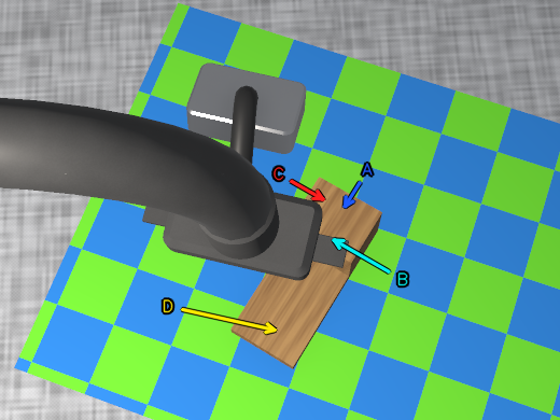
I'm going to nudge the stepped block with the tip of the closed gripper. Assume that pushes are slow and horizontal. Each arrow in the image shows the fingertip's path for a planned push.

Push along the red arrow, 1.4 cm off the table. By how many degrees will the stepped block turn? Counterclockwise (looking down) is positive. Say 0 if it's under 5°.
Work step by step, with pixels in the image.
The push goes from (291, 181) to (322, 199).
In the image, it goes mostly right.
The center of mass is at (321, 249).
The push's line passes above the center of mass.
Pushing right, above the center of mass, turns it clockwise.
Answer: -18
